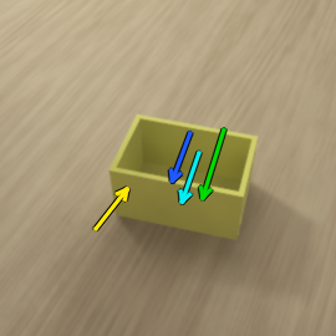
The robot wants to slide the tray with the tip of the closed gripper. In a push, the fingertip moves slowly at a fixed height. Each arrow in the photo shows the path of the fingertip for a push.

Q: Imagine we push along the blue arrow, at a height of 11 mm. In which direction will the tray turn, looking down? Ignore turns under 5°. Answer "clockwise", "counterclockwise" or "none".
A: counterclockwise
